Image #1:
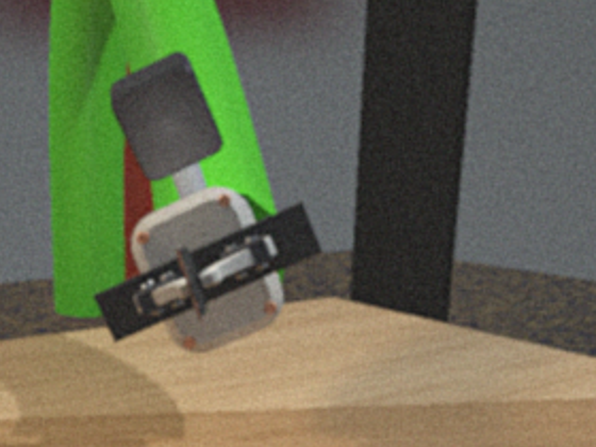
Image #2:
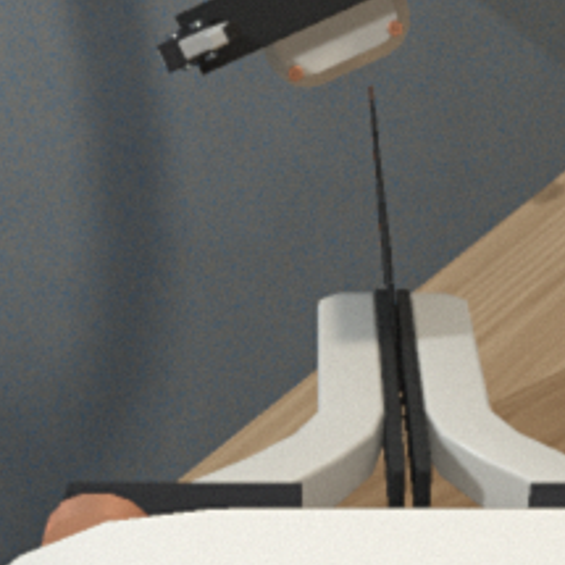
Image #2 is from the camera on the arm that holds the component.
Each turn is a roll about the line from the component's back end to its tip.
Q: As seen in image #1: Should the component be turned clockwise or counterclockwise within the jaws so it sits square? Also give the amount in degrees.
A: Counterclockwise, 5.1°
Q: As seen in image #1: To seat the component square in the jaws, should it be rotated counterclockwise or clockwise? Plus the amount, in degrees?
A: Counterclockwise, 5.1°
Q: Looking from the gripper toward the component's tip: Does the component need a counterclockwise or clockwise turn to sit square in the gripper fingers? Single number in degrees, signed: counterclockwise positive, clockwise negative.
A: -5.1
